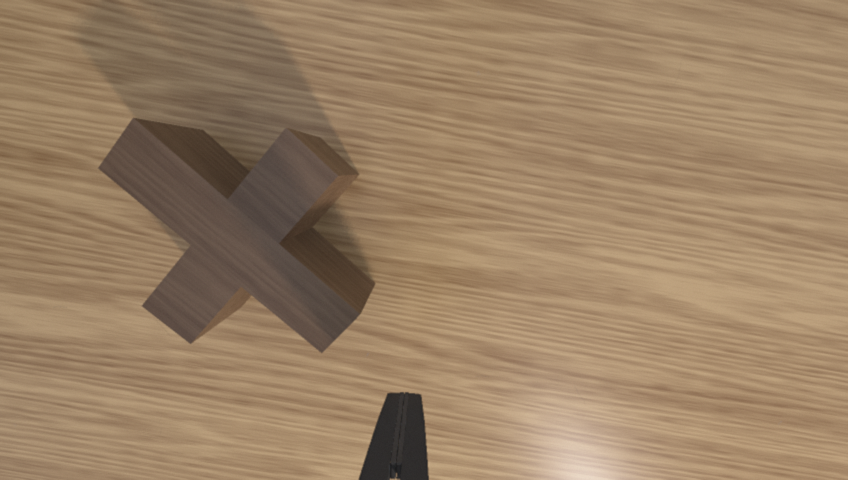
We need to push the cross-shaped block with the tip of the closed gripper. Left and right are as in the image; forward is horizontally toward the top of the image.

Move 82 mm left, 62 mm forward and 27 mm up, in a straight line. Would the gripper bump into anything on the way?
No.

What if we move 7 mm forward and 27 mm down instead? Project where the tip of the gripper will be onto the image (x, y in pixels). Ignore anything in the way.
(408, 349)

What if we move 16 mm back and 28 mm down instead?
(409, 386)
